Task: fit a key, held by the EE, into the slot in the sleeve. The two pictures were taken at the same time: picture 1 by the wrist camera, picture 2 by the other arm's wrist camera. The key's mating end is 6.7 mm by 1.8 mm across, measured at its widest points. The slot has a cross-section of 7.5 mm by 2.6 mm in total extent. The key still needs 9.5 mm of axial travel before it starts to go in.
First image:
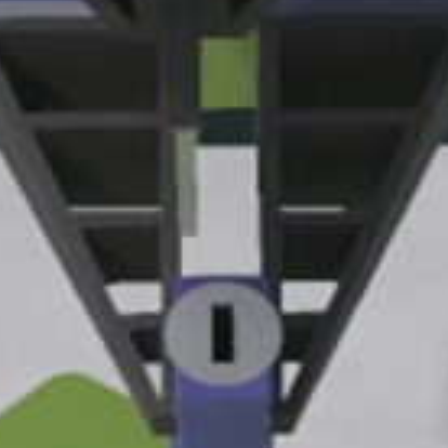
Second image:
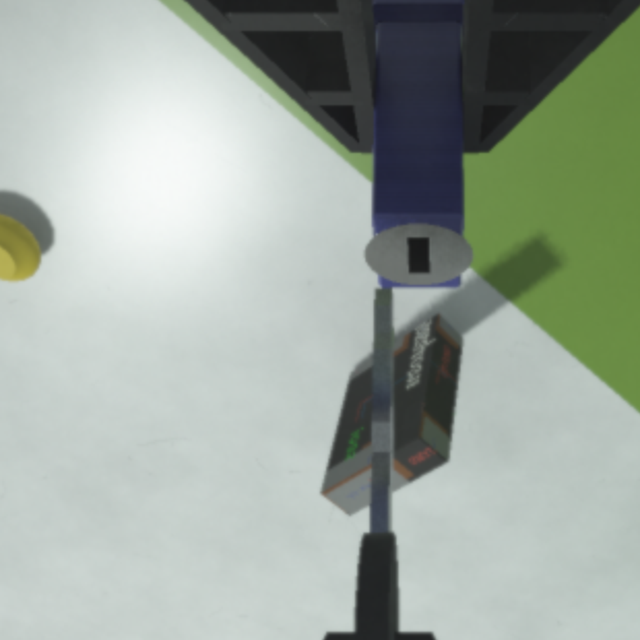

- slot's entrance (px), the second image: [418, 256]
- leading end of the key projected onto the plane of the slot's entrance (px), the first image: [190, 271]
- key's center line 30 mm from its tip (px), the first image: [183, 37]

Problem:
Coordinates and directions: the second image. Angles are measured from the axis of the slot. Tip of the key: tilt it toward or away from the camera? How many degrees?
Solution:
Away, 2°

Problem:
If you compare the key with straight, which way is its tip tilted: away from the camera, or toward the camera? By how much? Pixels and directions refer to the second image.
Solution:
Toward the camera, 2 degrees
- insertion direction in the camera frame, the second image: [0.00, -0.94, 0.33]
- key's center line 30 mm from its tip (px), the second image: [380, 574]
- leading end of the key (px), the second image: [384, 292]
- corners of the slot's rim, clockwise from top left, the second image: [406, 237], [429, 237], [430, 273], [408, 273]
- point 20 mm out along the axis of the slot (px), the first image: [223, 231]
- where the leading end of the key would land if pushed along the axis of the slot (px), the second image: [385, 215]
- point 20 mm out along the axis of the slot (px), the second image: [417, 413]

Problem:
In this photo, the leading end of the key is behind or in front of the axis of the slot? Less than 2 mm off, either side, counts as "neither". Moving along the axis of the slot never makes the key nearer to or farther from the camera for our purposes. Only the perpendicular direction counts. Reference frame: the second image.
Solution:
in front
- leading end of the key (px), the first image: [189, 223]
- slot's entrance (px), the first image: [222, 333]
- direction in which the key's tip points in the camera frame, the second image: [-0.01, -0.96, 0.29]

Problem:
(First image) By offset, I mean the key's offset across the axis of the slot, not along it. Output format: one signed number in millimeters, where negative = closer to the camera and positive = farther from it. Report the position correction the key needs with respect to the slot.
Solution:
-7.8

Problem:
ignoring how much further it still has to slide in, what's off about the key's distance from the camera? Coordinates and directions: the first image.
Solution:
it's too far
